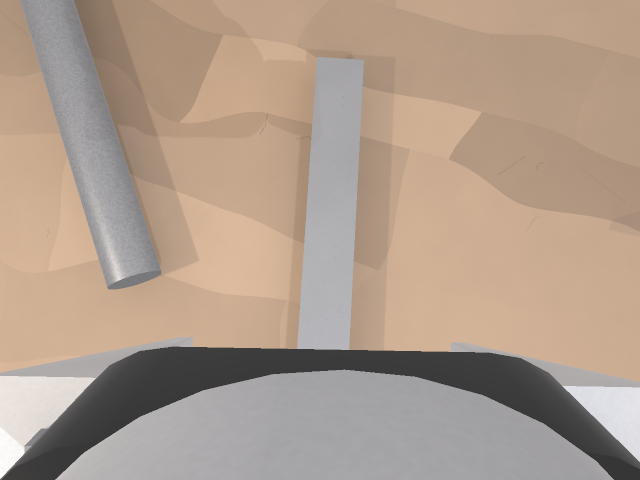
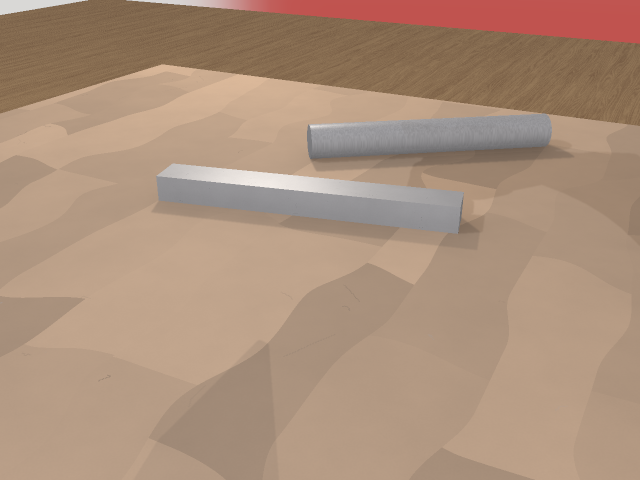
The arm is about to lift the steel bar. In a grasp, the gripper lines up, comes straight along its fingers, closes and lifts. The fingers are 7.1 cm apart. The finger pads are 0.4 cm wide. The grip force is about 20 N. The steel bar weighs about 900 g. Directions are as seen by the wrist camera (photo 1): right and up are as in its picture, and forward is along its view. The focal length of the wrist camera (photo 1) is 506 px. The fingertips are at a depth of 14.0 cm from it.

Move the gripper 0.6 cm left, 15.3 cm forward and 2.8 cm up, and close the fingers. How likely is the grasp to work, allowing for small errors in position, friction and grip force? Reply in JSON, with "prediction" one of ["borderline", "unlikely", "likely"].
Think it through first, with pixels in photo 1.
Open fingertips: [248, 241] and [371, 243]
Their height above the table: 0.4 cm
Way in: clear.
The fingers overlap it by 1.7 cm from their tips.
Width at the pads: 2.7 cm
Once gripped, the pads press on it head-on.
Weight: about 900 g
Center of mass: [328, 245]
The pads can hold that.
Answer: {"prediction": "likely"}
